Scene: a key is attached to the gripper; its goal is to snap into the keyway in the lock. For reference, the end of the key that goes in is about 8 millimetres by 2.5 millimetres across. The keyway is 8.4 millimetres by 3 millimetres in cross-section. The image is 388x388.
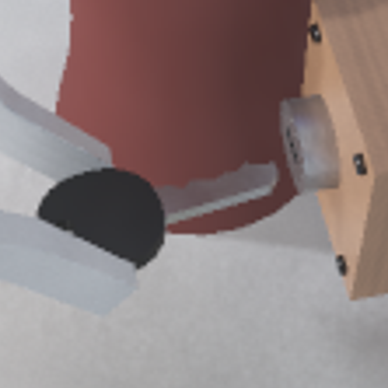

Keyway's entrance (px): (292, 146)
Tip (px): (275, 171)
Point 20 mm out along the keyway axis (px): (196, 164)
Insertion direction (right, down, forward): [0.98, -0.16, 0.11]
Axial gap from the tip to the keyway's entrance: 4.2 mm
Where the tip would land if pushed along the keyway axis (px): (296, 167)
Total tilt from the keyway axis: 8 degrees
